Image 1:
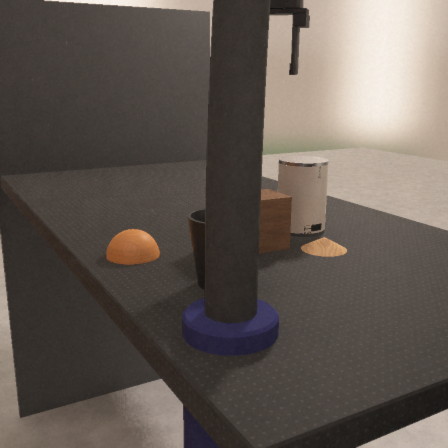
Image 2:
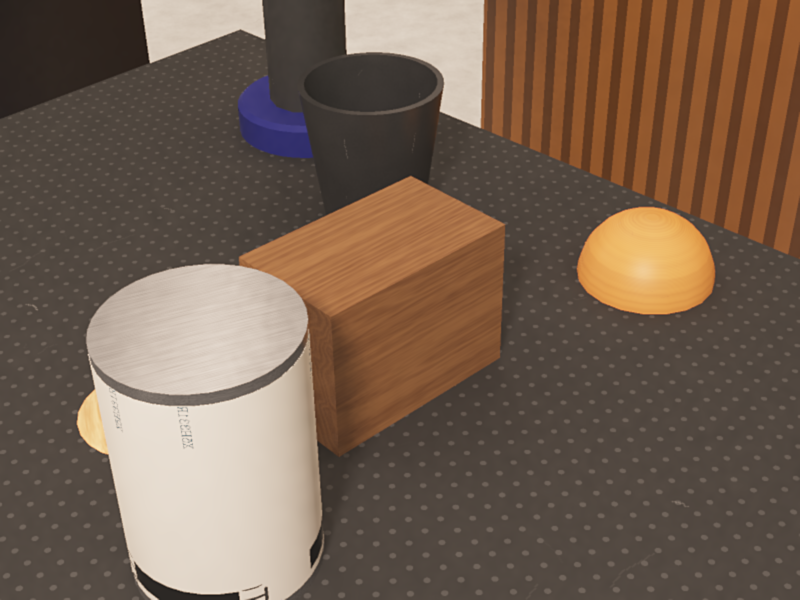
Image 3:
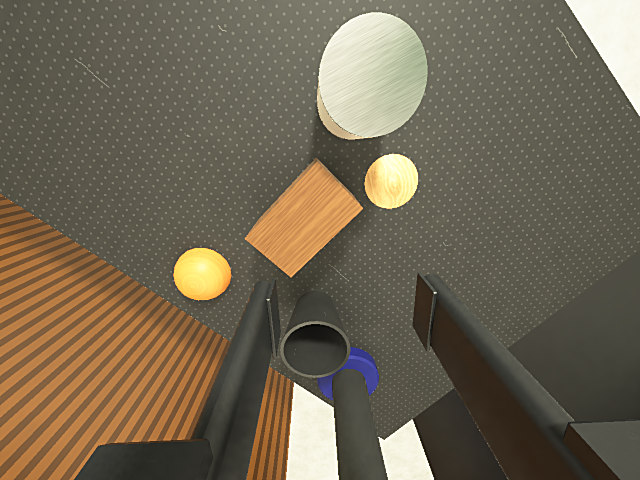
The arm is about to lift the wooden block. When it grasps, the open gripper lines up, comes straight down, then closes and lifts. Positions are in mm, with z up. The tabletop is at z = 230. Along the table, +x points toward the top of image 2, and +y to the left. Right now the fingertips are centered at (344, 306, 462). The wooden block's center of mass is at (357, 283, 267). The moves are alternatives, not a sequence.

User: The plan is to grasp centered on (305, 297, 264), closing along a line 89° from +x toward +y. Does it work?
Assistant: No.

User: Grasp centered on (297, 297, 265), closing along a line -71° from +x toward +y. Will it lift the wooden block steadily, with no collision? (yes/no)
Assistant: no
